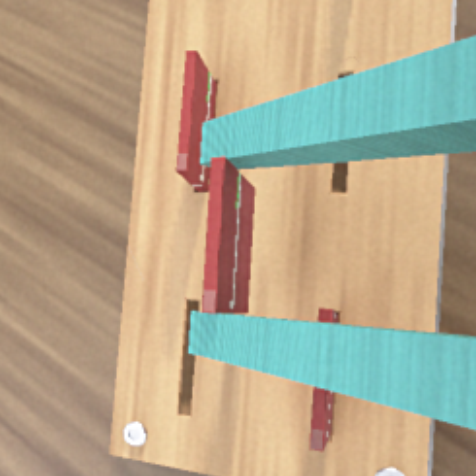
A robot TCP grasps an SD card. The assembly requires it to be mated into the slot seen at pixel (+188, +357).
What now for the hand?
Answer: Swing the SD card's back end 2° toward the top of the picture, pivoting on its leading end. Move the SD card 14.2 mm to the left and 20.5 mm toward the bottom of the picture. Then push it straight in.
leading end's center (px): (246, 250)
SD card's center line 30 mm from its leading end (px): (215, 235)
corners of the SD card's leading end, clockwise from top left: (243, 188), (255, 188), (248, 313), (236, 312)
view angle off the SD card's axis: 9°
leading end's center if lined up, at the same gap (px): (175, 358)
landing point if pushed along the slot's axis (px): (254, 257)
